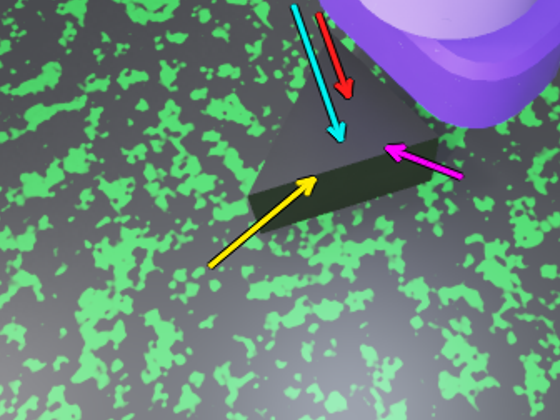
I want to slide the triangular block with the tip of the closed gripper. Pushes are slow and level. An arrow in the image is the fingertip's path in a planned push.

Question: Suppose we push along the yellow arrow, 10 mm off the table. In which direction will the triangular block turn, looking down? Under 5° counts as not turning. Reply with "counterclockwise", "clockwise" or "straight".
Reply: straight
